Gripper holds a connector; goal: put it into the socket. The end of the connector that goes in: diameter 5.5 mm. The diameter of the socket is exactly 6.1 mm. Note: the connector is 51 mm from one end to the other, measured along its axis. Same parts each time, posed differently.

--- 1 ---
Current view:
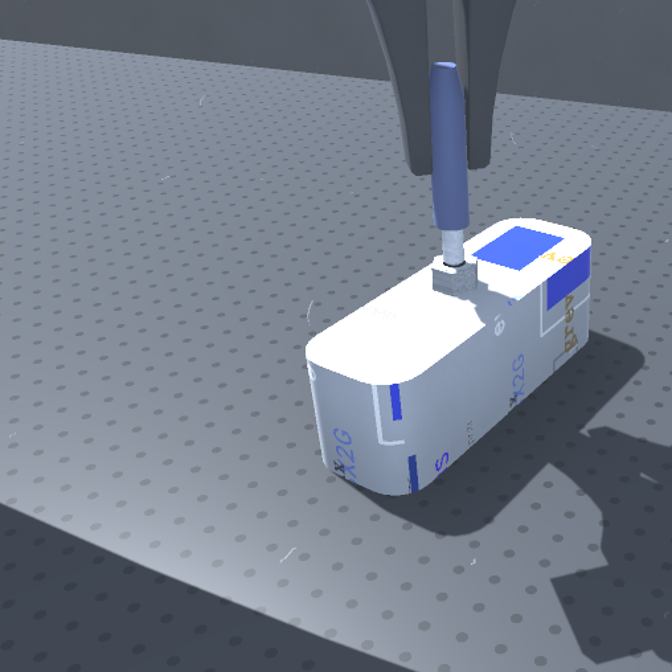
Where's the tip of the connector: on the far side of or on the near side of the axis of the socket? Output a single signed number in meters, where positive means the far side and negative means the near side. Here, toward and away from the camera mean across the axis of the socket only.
0.000

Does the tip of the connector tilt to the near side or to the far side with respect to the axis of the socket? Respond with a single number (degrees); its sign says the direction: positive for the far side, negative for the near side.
0
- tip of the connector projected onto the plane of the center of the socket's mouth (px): (454, 262)
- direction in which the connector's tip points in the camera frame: [0.00, 0.84, 0.54]

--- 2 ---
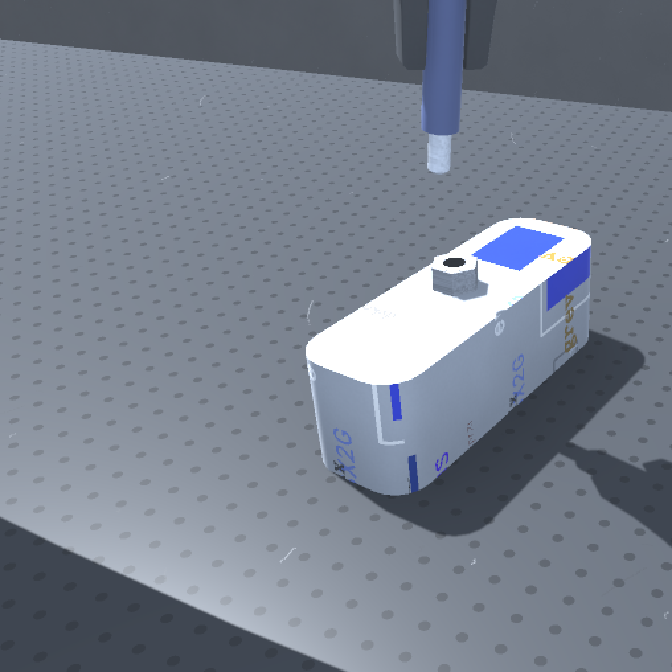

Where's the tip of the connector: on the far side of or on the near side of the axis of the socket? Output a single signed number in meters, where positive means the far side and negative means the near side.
-0.002

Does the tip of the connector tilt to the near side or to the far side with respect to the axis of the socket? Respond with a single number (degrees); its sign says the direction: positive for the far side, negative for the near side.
3
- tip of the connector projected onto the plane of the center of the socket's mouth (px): (444, 265)
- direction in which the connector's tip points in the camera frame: [-0.10, 0.81, 0.58]

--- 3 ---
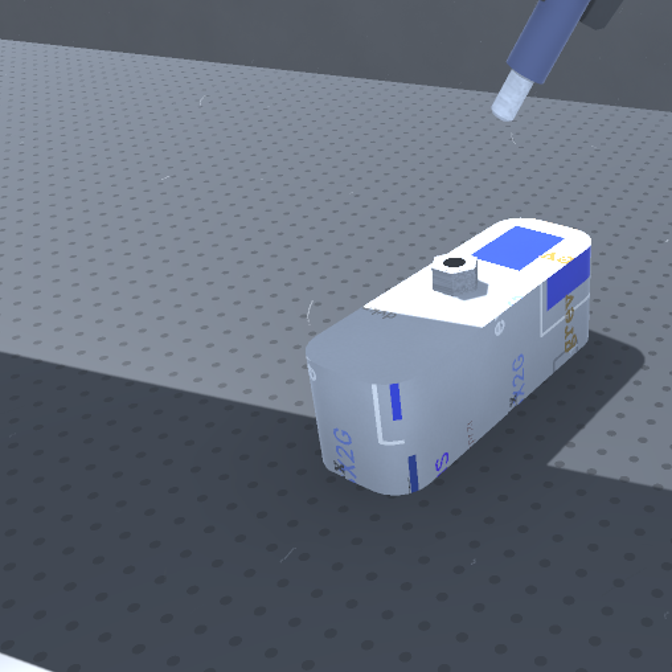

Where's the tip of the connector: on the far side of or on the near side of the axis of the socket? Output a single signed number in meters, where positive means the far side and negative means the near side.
-0.020

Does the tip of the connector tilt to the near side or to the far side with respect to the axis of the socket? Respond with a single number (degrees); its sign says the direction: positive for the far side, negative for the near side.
0
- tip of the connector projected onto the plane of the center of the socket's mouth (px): (504, 296)
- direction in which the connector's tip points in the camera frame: [-0.49, 0.75, 0.44]

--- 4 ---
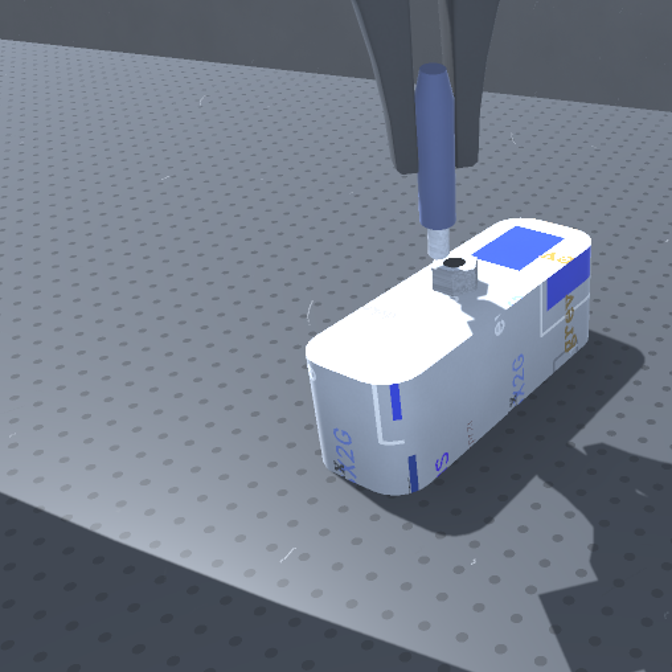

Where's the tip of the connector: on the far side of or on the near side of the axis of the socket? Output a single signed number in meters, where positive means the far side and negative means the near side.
-0.001

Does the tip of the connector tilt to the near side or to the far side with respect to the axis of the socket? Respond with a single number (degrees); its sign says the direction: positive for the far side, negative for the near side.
10
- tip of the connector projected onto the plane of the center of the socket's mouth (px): (439, 265)
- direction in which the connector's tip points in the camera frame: [-0.04, 0.74, 0.68]

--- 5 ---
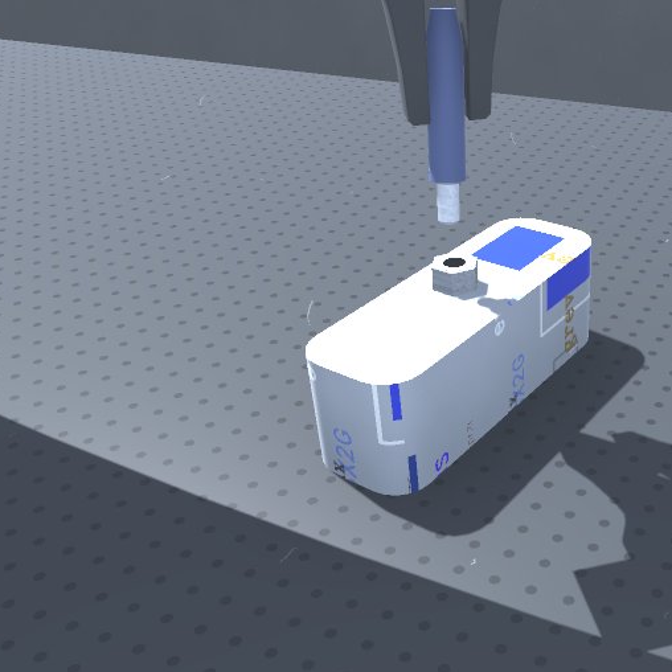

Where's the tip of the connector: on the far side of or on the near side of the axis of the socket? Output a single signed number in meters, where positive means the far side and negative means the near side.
-0.002

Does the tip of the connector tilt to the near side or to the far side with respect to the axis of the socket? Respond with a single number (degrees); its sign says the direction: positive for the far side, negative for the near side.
-9
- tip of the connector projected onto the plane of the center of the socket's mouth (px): (451, 265)
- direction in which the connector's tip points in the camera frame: [-0.01, 0.91, 0.40]

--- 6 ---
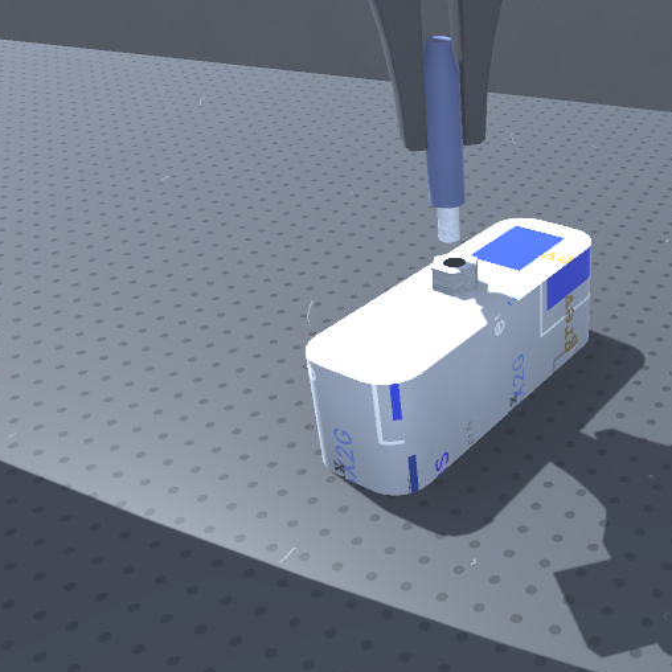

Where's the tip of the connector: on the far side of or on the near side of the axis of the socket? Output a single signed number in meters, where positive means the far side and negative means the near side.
0.001

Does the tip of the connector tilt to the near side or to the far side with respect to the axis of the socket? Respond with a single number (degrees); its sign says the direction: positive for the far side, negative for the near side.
0
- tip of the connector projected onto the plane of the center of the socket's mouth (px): (450, 260)
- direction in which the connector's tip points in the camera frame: [0.01, 0.84, 0.54]

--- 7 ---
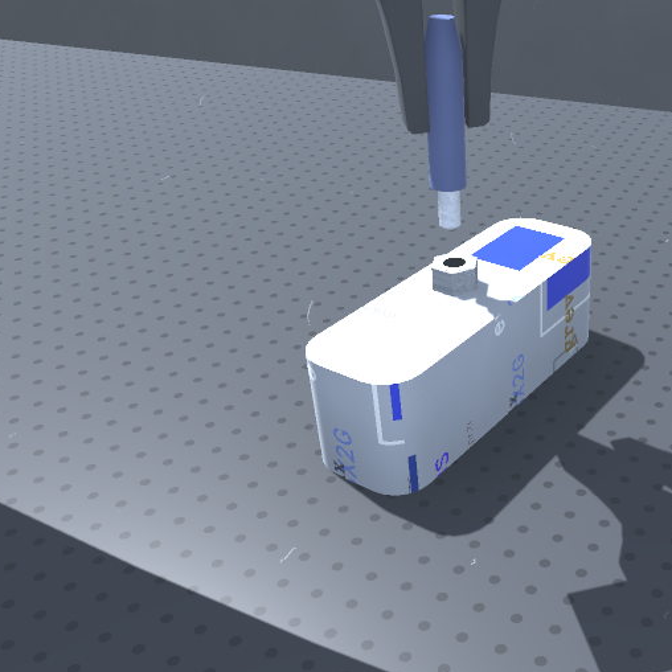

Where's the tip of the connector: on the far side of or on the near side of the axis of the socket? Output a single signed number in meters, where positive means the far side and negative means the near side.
-0.002

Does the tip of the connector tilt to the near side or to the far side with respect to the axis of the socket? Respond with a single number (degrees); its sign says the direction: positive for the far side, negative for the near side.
-2
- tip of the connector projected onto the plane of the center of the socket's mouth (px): (452, 265)
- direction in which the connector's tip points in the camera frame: [0.00, 0.86, 0.51]

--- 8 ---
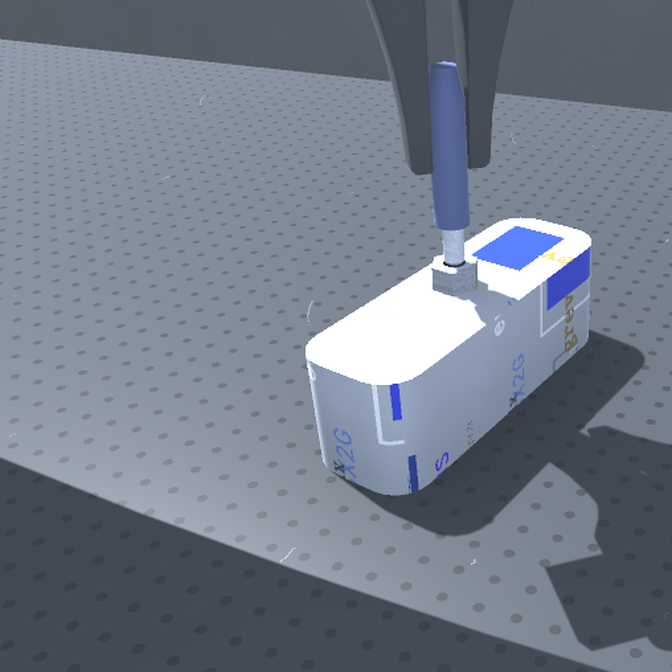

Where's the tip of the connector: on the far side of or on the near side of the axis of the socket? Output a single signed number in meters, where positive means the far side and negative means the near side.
0.000

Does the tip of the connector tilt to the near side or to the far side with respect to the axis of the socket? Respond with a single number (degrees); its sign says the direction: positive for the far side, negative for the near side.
0
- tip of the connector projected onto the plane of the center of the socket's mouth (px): (454, 262)
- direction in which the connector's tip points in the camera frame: [0.01, 0.84, 0.54]
